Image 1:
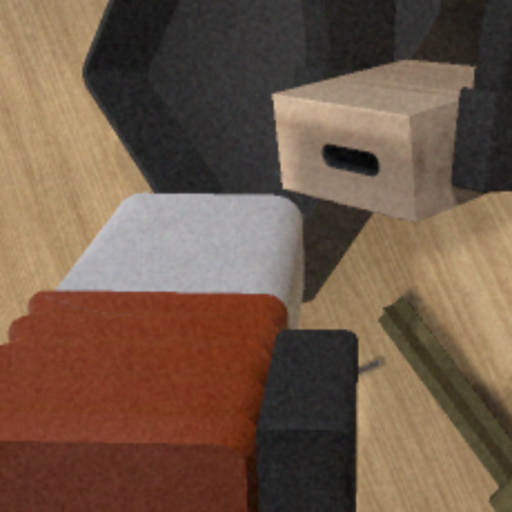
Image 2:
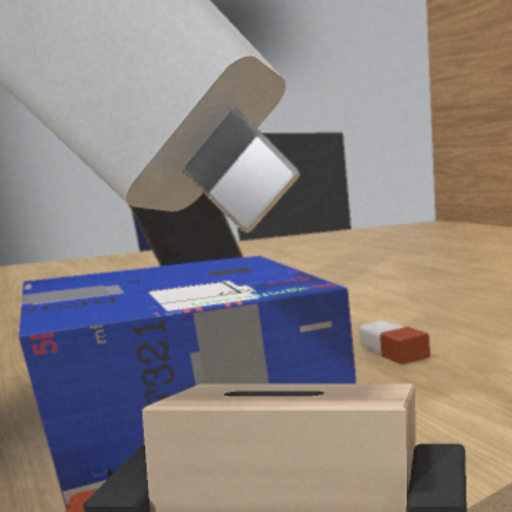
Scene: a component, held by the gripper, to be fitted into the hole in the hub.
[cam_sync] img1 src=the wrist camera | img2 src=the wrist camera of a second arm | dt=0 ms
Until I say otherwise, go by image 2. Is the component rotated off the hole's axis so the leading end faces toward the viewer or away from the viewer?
Toward
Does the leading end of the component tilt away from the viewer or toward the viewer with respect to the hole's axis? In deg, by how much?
Toward, 18°
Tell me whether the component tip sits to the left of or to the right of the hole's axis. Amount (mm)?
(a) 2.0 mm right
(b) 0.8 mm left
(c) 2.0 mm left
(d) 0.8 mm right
d
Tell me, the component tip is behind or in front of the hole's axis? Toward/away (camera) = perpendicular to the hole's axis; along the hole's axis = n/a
Behind
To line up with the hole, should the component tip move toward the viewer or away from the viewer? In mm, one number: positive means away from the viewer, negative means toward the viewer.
-2.6
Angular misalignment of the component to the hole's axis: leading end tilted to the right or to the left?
Right
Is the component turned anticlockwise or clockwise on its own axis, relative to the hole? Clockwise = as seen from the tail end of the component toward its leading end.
Clockwise
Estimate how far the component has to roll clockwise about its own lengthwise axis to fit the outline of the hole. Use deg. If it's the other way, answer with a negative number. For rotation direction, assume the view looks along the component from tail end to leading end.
-6
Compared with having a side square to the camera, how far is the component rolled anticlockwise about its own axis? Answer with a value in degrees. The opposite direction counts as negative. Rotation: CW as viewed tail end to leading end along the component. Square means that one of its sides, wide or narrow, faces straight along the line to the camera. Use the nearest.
-12
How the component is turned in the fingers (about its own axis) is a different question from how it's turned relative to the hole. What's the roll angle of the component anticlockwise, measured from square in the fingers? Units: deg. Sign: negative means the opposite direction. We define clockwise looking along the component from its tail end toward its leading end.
0
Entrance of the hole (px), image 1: (350, 160)
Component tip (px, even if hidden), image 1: (224, 221)
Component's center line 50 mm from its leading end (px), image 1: (141, 426)
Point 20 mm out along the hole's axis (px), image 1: (245, 195)
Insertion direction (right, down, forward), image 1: [0.71, -0.28, 0.65]
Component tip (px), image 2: (272, 203)
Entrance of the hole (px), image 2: (274, 393)
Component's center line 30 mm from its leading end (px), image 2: (96, 26)
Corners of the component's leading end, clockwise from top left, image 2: (296, 173), (300, 175), (250, 232), (244, 231)
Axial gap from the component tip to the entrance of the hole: 24.0 mm
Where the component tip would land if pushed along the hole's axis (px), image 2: (280, 389)
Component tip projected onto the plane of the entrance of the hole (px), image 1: (351, 176)
